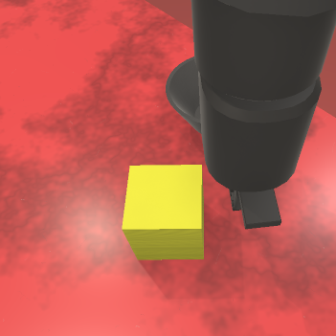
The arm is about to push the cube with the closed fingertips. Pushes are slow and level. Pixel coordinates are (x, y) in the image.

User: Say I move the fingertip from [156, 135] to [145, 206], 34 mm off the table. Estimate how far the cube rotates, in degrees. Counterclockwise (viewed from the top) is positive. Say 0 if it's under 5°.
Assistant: 34
